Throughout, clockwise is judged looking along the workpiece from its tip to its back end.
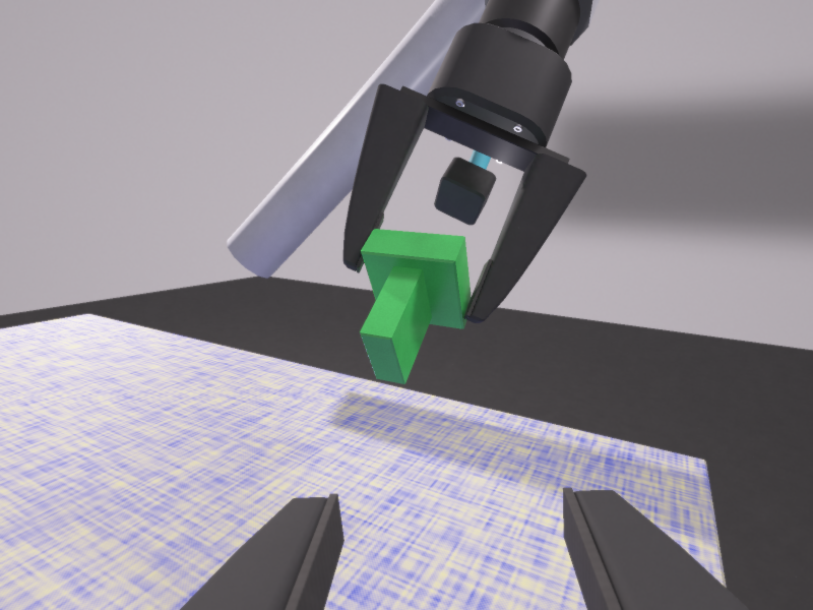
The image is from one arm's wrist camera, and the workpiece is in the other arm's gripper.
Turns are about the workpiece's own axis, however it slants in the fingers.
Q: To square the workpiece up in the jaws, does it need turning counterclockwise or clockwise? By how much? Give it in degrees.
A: 25 degrees clockwise
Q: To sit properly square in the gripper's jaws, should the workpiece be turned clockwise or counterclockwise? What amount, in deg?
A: 25 degrees clockwise
